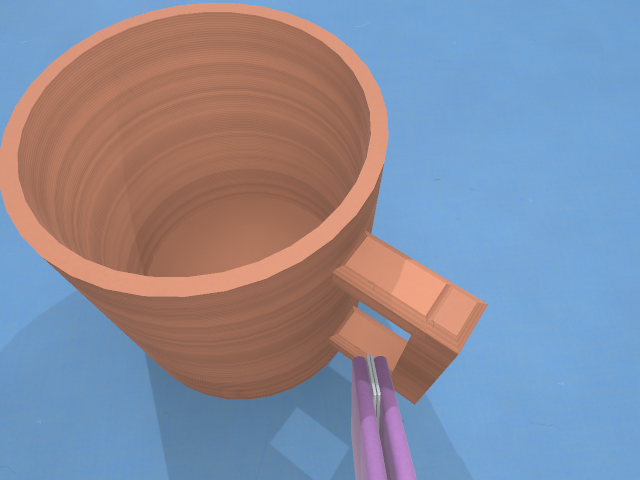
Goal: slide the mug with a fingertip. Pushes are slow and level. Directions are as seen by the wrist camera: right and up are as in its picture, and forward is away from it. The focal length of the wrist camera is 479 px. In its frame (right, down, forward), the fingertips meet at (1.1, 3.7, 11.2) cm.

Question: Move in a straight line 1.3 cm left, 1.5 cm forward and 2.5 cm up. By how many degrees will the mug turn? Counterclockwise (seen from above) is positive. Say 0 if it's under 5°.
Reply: 11
